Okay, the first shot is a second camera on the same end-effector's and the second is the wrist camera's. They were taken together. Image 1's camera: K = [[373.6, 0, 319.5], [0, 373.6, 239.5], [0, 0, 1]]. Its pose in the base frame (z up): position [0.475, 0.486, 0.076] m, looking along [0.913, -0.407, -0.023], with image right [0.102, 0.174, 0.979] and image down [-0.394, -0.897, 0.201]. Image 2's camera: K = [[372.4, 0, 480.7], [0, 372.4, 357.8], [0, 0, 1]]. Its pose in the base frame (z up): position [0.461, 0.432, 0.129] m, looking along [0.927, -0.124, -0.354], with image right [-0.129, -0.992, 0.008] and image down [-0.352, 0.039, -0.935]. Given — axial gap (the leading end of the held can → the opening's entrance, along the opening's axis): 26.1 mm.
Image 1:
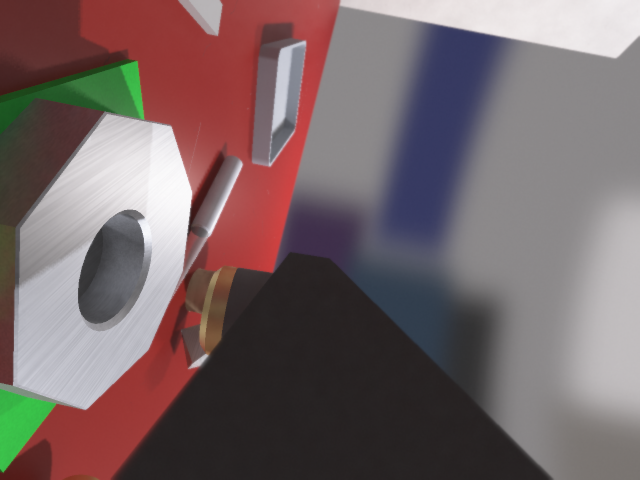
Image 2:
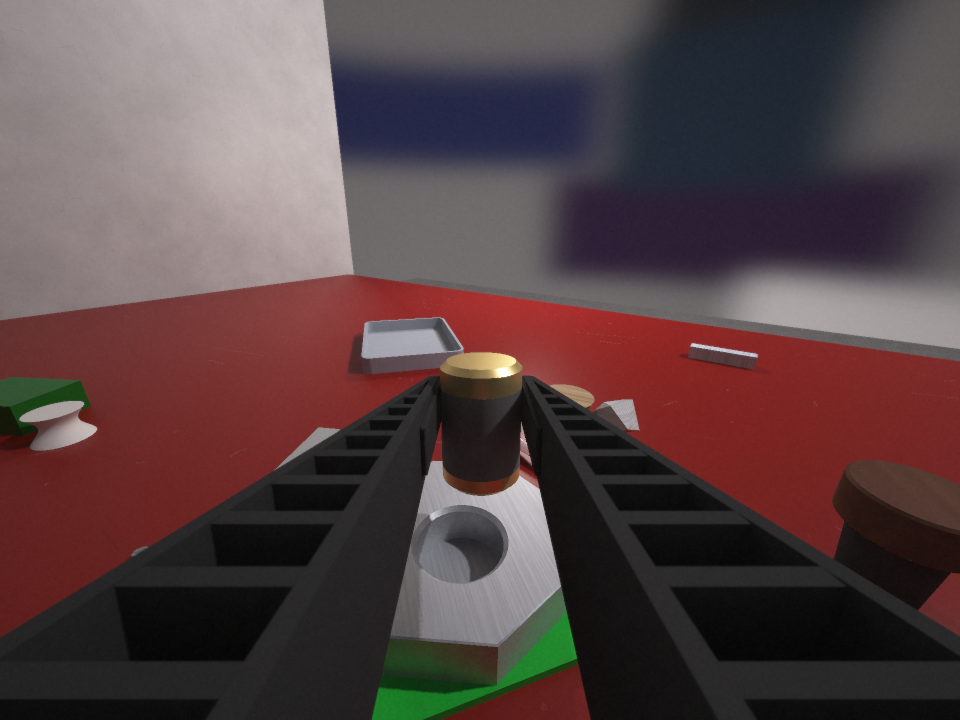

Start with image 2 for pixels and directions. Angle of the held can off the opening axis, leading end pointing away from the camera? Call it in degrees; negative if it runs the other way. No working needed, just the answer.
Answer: -6.6
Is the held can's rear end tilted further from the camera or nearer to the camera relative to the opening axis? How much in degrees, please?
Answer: further, 6.6 degrees
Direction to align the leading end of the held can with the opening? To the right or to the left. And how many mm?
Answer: left, 7 mm
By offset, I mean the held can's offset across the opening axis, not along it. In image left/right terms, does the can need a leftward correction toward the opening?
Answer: Yes
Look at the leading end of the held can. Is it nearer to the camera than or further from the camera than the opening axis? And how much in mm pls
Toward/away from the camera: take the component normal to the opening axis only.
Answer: further, 2 mm
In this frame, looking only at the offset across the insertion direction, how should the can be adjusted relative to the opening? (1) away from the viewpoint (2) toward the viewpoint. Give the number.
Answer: 2
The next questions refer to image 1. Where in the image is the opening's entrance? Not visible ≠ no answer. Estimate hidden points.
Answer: (120, 269)
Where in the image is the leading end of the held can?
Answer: (210, 308)
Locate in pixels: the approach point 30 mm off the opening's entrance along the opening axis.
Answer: (223, 291)
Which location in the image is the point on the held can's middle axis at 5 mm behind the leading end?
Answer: (227, 310)
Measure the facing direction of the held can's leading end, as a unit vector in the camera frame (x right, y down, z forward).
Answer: [-0.98, -0.16, -0.09]
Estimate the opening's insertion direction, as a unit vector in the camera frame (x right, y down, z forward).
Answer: [-0.98, -0.20, 0.02]
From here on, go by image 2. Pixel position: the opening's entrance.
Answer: (460, 539)
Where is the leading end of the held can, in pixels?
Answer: (481, 476)
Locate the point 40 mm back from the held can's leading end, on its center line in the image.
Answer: (481, 362)
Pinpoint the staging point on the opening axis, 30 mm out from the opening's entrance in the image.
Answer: (459, 470)
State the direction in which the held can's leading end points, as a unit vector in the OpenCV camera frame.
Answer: [0.00, 0.97, 0.24]
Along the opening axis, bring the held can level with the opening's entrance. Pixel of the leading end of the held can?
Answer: (480, 535)
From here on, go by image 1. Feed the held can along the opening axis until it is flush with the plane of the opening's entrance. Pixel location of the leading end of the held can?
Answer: (124, 290)
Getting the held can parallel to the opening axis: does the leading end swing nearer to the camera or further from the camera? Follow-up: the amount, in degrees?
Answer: further, 5.6 degrees
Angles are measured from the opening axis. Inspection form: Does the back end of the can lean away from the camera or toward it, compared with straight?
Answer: The back end leans 5.6° away from the camera.
